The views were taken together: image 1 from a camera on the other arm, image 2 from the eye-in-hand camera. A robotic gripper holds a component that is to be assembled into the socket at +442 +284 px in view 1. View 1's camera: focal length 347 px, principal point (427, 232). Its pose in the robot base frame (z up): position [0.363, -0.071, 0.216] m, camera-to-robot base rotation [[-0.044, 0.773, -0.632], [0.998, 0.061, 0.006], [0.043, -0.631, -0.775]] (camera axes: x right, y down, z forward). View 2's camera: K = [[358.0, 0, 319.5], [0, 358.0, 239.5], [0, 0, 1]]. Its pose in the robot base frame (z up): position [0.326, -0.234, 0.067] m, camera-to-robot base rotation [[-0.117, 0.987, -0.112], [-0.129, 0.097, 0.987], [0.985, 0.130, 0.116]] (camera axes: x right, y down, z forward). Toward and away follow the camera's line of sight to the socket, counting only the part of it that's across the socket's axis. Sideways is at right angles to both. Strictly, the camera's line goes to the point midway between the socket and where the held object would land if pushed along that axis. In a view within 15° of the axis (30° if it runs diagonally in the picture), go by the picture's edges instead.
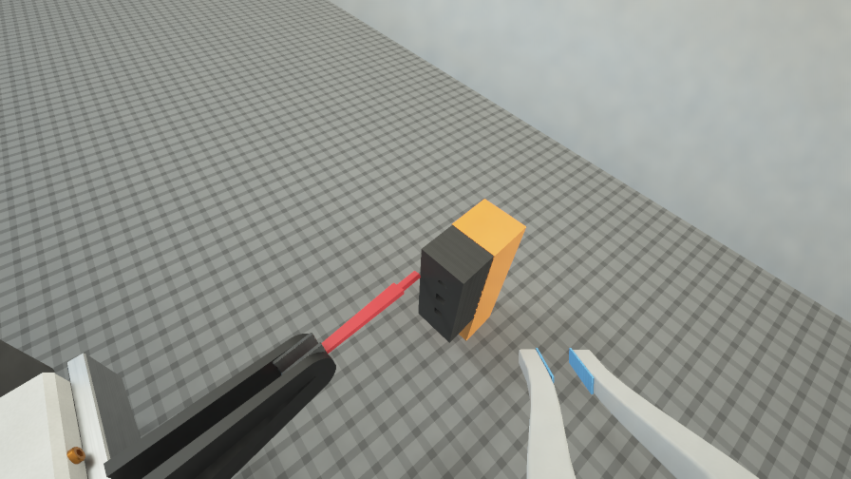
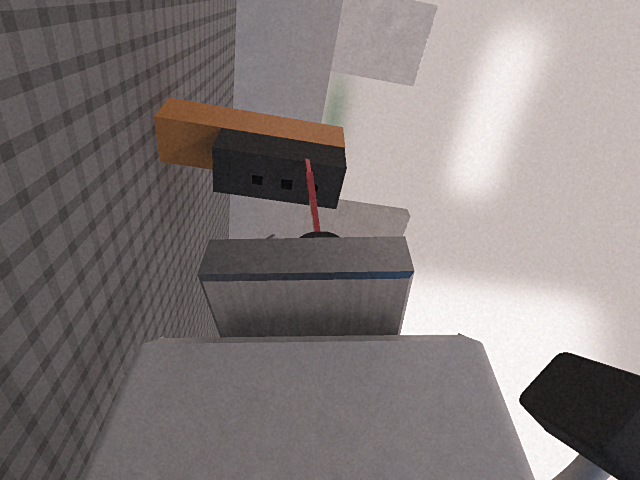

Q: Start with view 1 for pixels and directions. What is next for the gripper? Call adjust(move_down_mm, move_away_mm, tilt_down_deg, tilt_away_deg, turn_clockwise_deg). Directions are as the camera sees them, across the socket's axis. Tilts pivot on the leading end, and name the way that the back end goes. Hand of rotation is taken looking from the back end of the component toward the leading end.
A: adjust(11.3, -11.0, 0, 7, 11)
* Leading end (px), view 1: (416, 273)
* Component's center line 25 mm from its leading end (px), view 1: (378, 305)
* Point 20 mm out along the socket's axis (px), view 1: (409, 312)
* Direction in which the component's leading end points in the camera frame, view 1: [0.66, -0.48, 0.57]
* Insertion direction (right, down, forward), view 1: [0.70, -0.53, 0.47]
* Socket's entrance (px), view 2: (315, 188)
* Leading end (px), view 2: (307, 162)
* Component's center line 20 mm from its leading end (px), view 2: (311, 189)
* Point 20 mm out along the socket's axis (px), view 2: (314, 213)
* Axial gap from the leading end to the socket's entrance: 1.6 mm
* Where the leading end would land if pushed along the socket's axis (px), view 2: (307, 160)
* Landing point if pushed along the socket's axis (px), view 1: (419, 271)
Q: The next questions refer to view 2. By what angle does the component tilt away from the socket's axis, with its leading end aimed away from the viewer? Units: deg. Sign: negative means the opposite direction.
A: -3.5
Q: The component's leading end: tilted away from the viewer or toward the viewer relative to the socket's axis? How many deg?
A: 3.5 degrees toward
